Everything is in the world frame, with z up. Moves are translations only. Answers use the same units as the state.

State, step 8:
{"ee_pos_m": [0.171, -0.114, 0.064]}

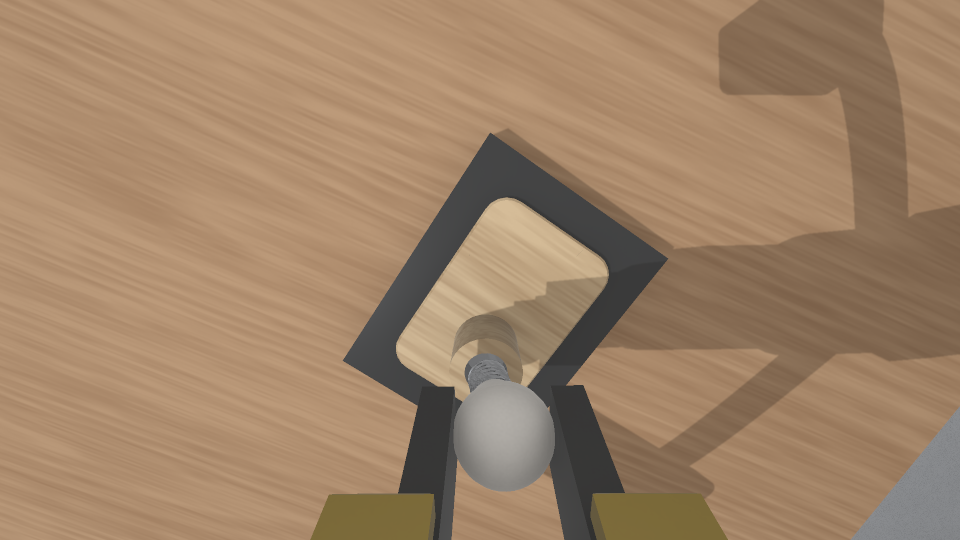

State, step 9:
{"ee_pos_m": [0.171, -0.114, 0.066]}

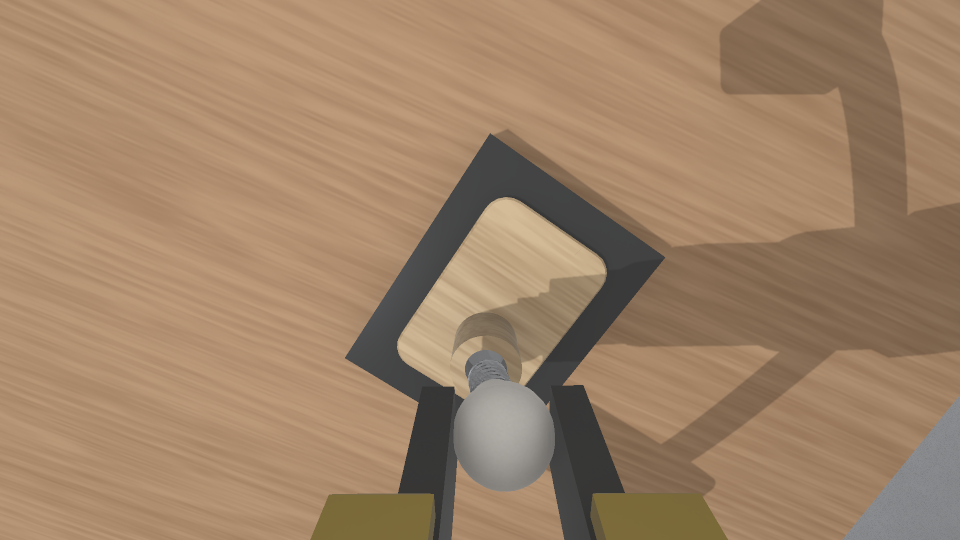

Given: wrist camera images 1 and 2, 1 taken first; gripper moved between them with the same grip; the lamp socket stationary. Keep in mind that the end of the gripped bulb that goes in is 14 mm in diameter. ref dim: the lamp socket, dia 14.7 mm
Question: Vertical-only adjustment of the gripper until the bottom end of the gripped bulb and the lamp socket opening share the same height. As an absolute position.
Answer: [0.171, -0.114, 0.062]
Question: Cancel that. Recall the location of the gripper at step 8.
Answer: [0.171, -0.114, 0.064]
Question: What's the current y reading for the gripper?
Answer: -0.114
